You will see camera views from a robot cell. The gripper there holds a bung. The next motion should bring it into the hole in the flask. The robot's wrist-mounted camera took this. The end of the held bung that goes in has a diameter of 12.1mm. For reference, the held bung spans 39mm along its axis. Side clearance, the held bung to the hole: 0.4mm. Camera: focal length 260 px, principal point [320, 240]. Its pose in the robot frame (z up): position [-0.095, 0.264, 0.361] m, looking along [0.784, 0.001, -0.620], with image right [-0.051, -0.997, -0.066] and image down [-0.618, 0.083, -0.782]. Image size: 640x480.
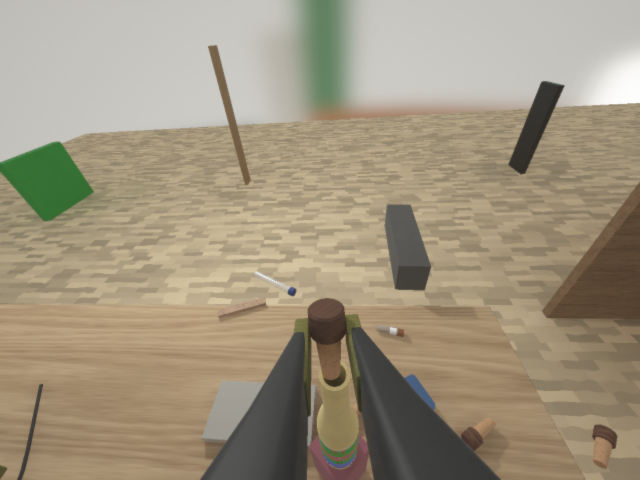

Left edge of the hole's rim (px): [322, 375]
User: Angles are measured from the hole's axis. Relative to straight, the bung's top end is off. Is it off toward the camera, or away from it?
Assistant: away
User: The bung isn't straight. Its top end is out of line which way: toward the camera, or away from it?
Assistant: away
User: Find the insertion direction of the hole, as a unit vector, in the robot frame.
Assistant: [0.00, 0.00, -1.00]
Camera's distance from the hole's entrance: 15.9 cm
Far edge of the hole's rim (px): [333, 362]
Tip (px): [331, 371]
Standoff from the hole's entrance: 10.4 mm
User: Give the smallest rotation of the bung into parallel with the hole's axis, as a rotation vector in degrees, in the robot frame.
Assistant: [0, -16, 0]
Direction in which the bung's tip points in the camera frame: [0.08, 0.92, 0.37]
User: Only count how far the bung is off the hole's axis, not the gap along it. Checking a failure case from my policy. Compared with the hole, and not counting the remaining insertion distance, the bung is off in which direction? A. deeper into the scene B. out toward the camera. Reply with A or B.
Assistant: B
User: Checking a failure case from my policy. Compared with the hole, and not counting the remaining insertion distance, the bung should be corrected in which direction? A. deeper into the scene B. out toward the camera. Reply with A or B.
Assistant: A
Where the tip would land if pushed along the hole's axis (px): [331, 380]
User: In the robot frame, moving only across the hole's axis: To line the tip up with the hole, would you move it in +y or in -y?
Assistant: -y
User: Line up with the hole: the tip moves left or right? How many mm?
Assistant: 1.6 mm right
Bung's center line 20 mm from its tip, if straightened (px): [329, 351]
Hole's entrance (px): [334, 374]
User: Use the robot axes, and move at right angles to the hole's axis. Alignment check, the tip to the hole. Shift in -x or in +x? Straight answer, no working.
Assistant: +x
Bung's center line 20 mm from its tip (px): [328, 341]
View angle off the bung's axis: 41°
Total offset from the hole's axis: 3.7 mm
